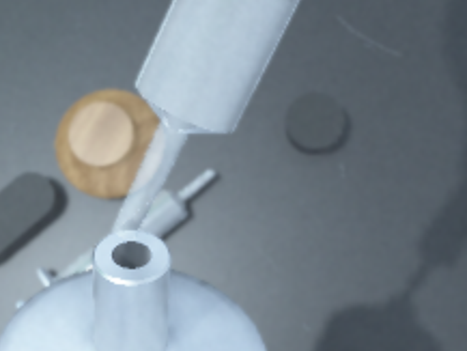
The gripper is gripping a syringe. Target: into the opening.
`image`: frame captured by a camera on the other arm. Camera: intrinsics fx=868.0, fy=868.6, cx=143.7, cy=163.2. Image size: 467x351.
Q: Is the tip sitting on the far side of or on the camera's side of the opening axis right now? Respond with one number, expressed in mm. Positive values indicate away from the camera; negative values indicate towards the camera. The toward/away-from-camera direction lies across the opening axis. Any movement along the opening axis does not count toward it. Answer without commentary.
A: -0.3

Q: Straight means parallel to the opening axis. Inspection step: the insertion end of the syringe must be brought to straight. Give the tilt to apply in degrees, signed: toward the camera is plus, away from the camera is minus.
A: -16°
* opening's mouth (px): (131, 254)
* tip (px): (123, 233)
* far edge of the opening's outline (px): (131, 241)
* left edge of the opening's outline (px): (111, 254)
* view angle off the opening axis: 48 degrees
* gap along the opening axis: 4.3 mm
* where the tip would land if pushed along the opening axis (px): (123, 256)
